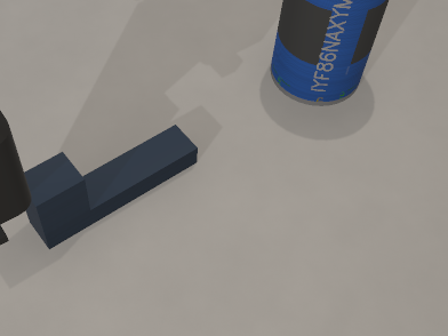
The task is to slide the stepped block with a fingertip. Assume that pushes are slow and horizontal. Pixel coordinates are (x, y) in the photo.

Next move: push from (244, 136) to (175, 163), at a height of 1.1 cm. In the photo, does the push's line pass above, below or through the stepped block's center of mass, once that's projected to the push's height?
Through it

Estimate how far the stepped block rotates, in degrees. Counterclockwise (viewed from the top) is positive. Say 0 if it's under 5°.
0
